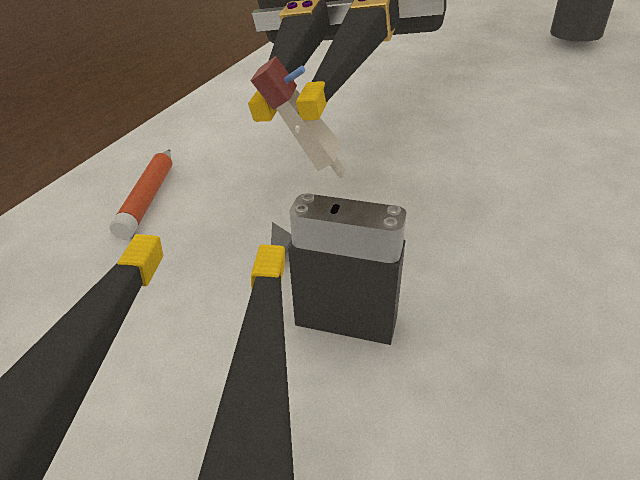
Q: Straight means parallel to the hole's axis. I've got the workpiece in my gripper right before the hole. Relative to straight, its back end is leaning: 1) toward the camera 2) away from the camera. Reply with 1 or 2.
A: 2

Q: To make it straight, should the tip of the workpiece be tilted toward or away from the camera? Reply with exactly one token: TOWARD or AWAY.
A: AWAY

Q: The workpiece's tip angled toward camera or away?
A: toward

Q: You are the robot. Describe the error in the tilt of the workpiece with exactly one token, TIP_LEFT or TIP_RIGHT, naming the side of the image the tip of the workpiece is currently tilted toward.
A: TIP_RIGHT

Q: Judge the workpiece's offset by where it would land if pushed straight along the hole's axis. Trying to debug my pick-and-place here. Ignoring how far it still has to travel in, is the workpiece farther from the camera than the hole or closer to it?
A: Closer

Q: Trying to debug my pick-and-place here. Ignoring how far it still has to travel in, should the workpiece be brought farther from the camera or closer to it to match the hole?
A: Farther

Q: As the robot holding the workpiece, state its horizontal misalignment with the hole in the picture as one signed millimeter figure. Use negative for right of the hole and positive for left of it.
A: -3 mm
